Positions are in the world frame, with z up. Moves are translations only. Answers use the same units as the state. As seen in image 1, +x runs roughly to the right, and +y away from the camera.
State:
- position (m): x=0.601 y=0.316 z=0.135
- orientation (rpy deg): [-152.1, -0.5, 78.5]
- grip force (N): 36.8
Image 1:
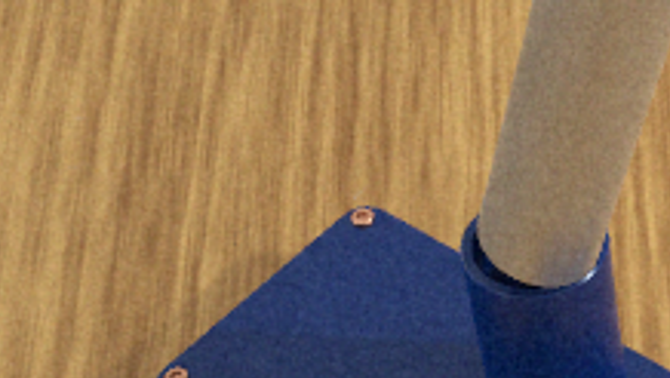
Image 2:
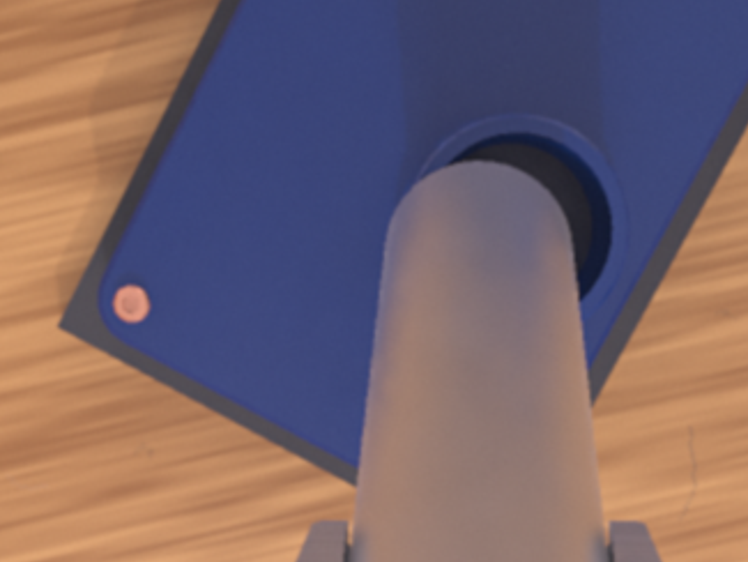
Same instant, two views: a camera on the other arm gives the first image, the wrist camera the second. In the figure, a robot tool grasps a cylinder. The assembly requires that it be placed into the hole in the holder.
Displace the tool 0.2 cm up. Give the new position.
x=0.601 y=0.316 z=0.137
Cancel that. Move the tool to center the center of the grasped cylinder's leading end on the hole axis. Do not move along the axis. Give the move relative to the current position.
x=-0.002 y=0.005 z=0.000
